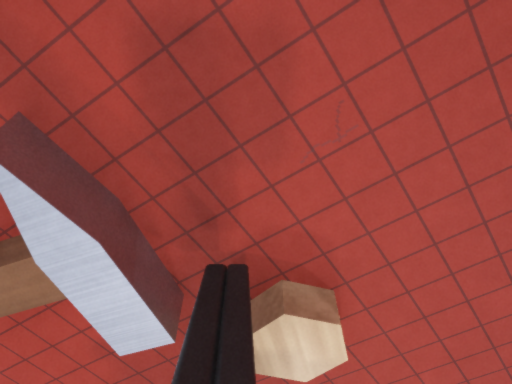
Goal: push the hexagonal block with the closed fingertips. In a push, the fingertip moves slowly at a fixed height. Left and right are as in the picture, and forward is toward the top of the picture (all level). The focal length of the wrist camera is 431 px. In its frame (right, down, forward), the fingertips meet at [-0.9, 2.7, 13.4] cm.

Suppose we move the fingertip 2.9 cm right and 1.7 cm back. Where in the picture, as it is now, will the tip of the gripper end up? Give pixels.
[318, 316]

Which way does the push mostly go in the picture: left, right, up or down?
right

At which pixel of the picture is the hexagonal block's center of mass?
[294, 332]

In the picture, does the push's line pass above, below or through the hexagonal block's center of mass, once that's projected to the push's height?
Above it

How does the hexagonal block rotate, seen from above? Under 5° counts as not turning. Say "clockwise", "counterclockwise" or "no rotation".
clockwise
